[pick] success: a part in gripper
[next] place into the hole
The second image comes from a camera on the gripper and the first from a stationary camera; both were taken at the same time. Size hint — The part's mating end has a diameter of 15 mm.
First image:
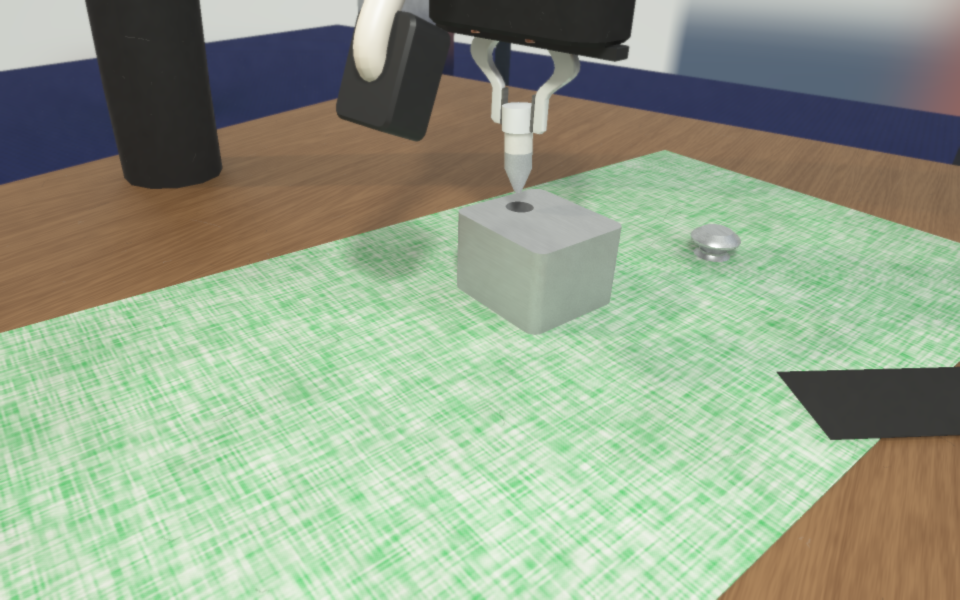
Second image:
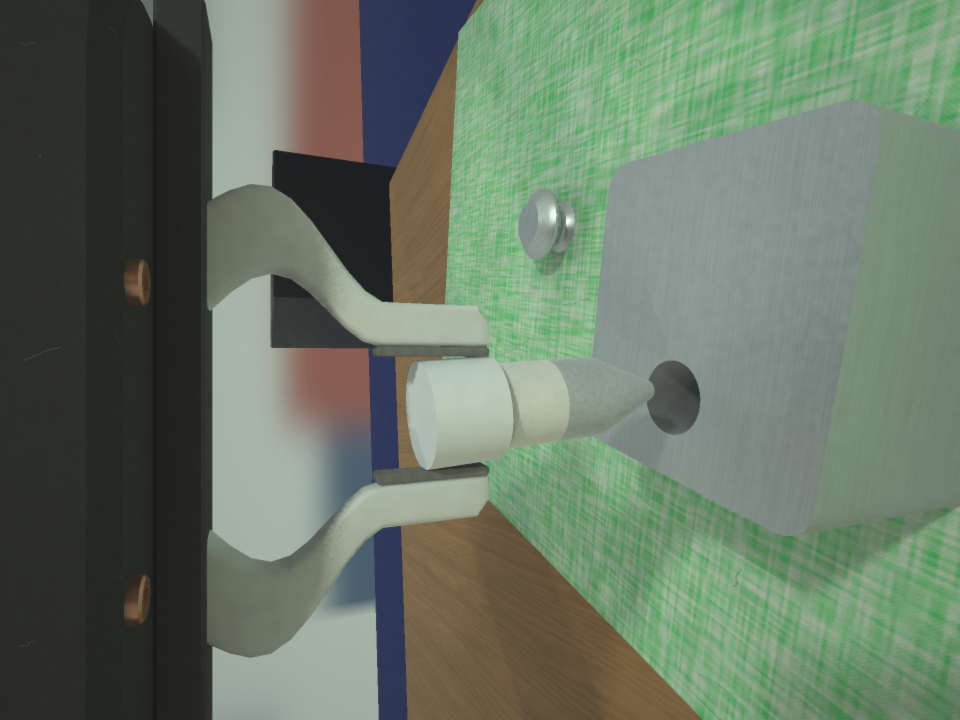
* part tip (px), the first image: (517, 191)
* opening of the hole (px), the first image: (519, 206)
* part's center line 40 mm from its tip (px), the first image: (518, 119)
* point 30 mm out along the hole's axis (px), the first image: (523, 156)
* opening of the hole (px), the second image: (671, 397)
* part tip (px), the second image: (647, 389)
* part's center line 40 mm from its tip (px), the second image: (460, 410)
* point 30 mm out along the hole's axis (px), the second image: (552, 401)
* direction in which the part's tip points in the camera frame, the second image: [0.92, -0.07, 0.38]
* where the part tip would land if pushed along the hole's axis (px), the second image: (691, 388)
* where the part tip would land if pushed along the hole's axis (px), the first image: (516, 210)
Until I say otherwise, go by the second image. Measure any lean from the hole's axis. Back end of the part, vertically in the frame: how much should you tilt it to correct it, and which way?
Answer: 4°, up
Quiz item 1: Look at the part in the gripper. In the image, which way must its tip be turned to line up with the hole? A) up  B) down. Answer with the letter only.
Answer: B
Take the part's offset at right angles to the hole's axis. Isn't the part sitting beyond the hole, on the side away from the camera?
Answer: No
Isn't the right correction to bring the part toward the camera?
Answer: No
